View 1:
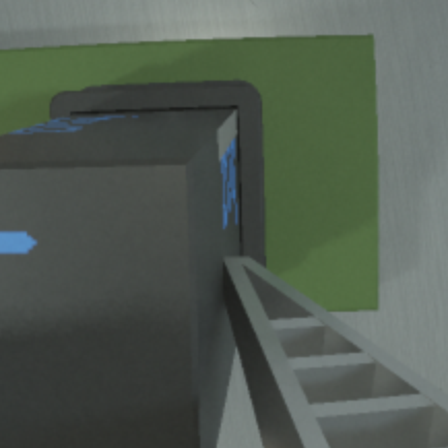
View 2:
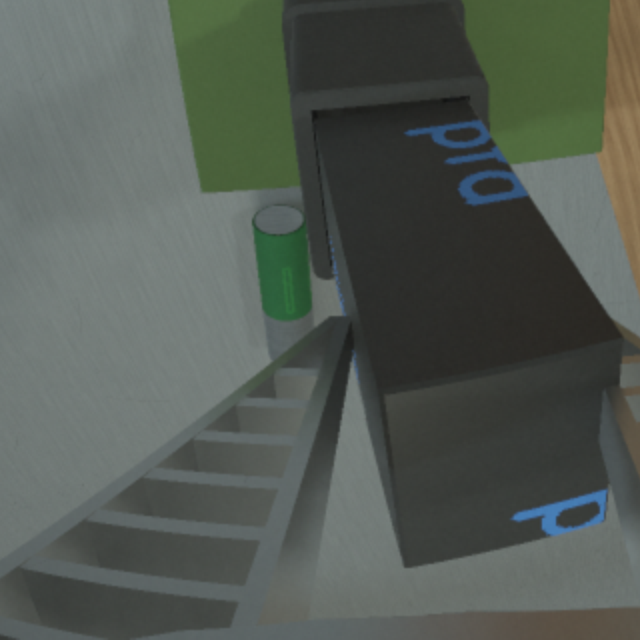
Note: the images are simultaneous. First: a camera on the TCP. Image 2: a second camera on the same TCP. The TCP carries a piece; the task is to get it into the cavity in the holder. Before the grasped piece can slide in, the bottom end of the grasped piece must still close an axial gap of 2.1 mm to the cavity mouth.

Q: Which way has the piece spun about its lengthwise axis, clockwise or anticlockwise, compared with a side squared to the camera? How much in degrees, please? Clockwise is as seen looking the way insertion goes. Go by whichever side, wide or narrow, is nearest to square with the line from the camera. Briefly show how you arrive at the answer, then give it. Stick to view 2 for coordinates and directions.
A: Across its tip, its midline runs from (326, 202) to (467, 182)
Square to the camera, that would run from (330, 216) to (464, 168)
So it's rolled about 13° clockwise
So: clockwise, 13°

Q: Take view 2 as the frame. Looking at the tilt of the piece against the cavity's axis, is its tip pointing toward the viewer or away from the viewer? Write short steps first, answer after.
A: If it were straight, the piece would be seen about 35° from end-on
It's seen about 32° from end-on
Its tail end leans 35 - 32 = 3° toward the viewer, so its tip points away from the viewer
So: away

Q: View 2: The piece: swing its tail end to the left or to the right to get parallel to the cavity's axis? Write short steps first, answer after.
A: Tip at (397, 193)
50 mm back along its center line: (475, 392)
If it were straight, that would be at (445, 414)
The difference has a component of 34.1 px to the right
At about 8.28 px/mm, that's 34.1 / 8.28 = 4.1 mm
Its tail end leans asin(4.1 / 50) = 5° that way, so its tip points to the left
So: left
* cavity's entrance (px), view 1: (157, 215)
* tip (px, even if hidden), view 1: (156, 217)
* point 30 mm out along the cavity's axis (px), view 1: (140, 242)
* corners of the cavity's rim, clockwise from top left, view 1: (70, 111), (238, 105), (243, 317), (78, 319)
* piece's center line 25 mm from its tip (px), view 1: (128, 253)
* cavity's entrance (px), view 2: (396, 186)
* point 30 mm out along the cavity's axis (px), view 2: (420, 301)
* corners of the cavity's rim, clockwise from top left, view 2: (311, 110), (470, 95), (473, 251), (330, 267)
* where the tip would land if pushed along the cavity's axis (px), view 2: (396, 186)
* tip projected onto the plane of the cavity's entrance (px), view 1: (157, 215)
